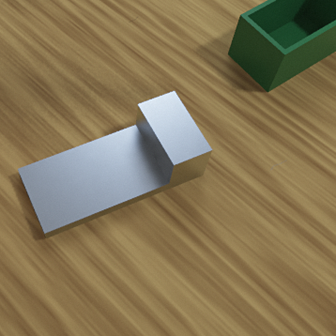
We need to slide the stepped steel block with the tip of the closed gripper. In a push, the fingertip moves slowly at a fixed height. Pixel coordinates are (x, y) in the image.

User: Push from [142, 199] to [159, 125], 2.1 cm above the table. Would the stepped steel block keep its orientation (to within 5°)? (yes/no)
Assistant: no
